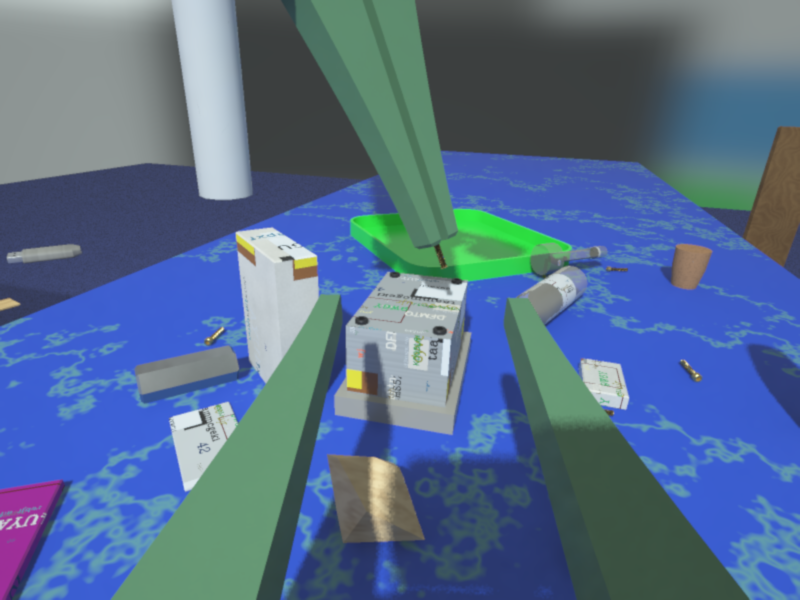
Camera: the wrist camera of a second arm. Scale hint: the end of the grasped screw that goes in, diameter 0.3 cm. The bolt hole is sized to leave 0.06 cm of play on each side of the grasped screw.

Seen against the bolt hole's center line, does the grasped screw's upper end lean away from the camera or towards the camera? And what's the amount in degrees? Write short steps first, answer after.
Lower end at (444, 267)
10 mm back along its center line: (437, 246)
If it were straight, that would be at (445, 245)
The difference has a component of 0.8 px away from the camera
At about 0.65 px/mm, that's 0.8 / 0.65 = 1.2 mm
Its upper end leans asin(1.2 / 10) = 7° that way, so its lower end points towards the camera
Answer: Away, 7°

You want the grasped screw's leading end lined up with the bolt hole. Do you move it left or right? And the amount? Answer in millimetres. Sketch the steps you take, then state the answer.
Lower end at (444, 267), bolt hole at (430, 305)
Gap along the axis ≈ 23.2 mm
Pushed straight in, it lands at (441, 314)
Its miss has a component of 10.7 px right
Scale that way ≈ 2.12 px/mm
Offset = 10.7 / 2.12 = 5.0 mm
Answer: Left, 5.0 mm

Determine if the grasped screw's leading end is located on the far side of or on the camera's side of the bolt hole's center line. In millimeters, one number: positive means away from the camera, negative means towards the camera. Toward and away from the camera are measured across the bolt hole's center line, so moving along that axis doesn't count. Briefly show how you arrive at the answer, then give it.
Lower end at (444, 267), bolt hole at (430, 305)
Gap along the axis ≈ 23.2 mm
Pushed straight in, it lands at (441, 314)
Its miss has a component of 8.2 px towards the camera
Scale that way ≈ 0.86 px/mm
Offset = 8.2 / 0.86 = 9.5 mm
Answer: -9.5

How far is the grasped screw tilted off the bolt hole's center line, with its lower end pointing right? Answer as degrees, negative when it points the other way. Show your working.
Lower end at (444, 267)
10 mm back along its center line: (437, 246)
If it were straight, that would be at (445, 245)
The difference has a component of 8.8 px left
At about 2.29 px/mm, that's 8.8 / 2.29 = 3.8 mm
Its upper end leans asin(3.8 / 10) = 22° that way, so its lower end points right
Answer: 22

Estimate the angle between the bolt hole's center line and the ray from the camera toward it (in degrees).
66°

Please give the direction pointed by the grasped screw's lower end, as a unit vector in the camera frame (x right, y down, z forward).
[0.34, 0.91, 0.22]
